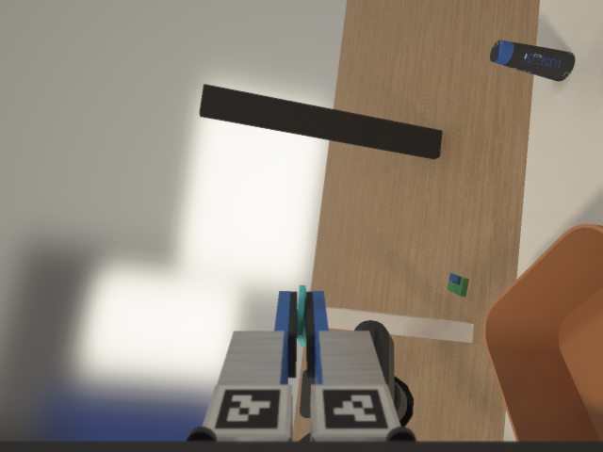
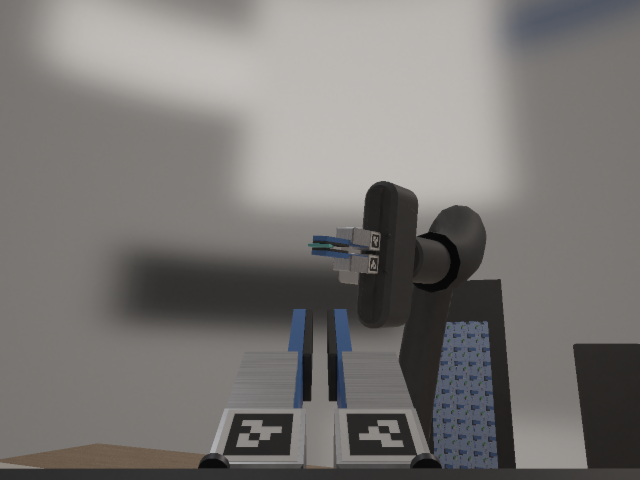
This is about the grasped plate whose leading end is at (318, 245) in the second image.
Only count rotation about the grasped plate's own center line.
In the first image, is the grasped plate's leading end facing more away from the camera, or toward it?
Away

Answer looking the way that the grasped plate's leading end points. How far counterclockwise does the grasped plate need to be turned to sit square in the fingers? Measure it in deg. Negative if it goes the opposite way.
4
